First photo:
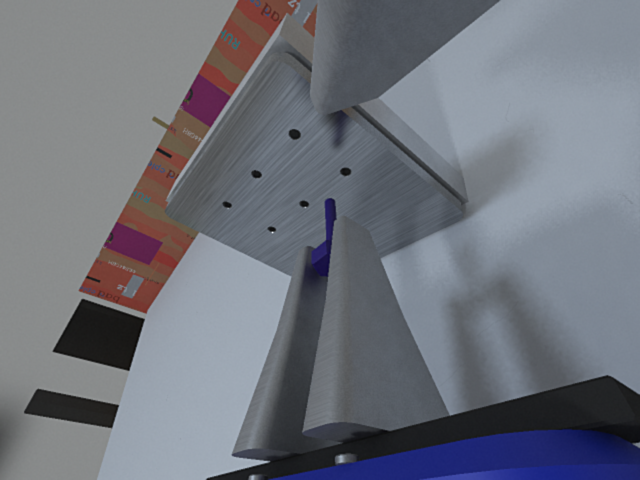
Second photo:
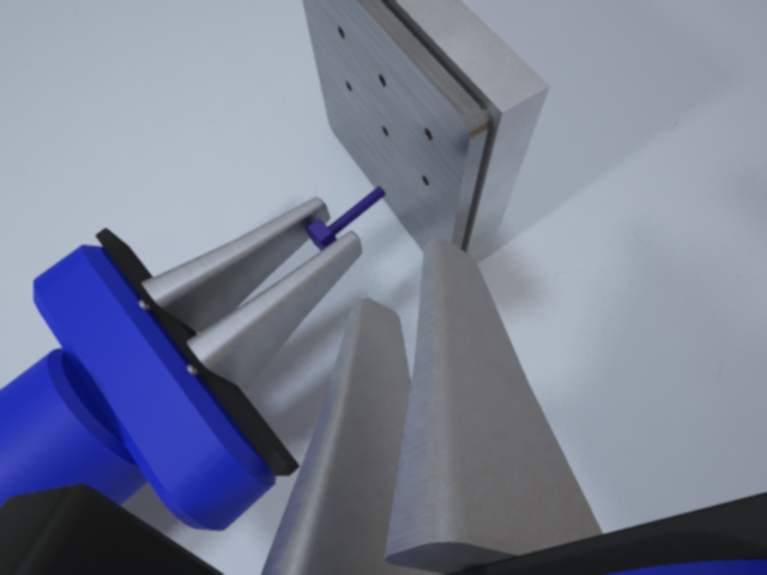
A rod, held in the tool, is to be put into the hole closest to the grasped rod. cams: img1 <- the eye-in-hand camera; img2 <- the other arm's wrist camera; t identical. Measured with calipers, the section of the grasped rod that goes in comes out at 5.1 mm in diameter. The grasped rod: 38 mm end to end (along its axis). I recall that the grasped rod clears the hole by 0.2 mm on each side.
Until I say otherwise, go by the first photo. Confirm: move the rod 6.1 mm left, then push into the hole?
No. That move goes the wrong way. Swing the rod's tail end 7.0 degrees left and 6.6 degrees away from the camera, pivoting on its tip. Shift the rod 6.1 mm right. Then guide it straight in.
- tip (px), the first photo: (329, 202)
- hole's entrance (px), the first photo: (345, 172)
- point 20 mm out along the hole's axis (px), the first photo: (343, 201)
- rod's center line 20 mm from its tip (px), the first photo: (331, 233)
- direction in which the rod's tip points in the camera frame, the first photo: [-0.01, -0.75, 0.66]
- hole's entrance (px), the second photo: (425, 180)
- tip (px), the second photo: (382, 190)
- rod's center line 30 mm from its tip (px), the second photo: (330, 231)
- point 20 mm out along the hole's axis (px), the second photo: (388, 201)
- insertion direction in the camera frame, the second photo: [0.84, -0.51, 0.17]
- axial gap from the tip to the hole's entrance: 20.8 mm
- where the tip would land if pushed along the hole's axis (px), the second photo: (420, 168)
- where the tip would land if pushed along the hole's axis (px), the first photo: (333, 171)
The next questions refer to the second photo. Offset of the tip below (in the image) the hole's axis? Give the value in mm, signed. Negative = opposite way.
-5.8
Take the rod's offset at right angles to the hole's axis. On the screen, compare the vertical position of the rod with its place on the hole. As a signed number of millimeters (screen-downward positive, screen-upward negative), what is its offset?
-5.8 mm
